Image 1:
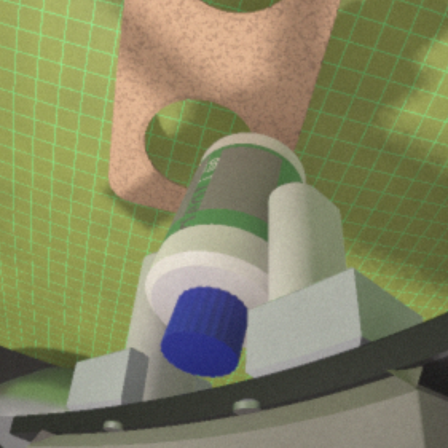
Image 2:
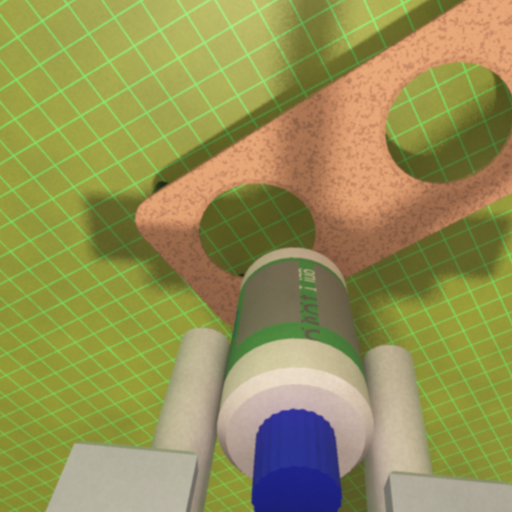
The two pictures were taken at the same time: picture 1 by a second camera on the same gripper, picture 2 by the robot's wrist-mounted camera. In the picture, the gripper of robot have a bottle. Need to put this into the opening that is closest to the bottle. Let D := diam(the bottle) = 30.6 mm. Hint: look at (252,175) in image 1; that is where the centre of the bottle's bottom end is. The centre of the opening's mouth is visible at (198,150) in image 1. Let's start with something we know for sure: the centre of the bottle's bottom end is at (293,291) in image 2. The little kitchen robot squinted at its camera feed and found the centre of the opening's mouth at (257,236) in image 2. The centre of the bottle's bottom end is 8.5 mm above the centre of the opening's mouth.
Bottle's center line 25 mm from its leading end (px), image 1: (236,231)
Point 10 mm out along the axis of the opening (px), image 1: (194,170)
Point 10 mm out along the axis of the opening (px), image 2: (256,257)
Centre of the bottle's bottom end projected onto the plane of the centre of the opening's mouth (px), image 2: (292,273)
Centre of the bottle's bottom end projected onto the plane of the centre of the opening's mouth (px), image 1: (254,158)
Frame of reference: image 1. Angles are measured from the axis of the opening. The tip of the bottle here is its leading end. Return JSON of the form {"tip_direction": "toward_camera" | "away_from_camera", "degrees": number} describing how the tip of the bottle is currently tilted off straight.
{"tip_direction": "away_from_camera", "degrees": 4}
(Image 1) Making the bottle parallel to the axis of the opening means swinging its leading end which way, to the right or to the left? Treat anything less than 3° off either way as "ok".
Left
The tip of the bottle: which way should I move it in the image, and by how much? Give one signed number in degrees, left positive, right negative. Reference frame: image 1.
7°
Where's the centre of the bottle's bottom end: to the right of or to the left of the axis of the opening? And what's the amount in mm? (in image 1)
Right, 16.9 mm
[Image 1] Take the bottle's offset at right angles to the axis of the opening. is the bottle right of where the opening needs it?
yes
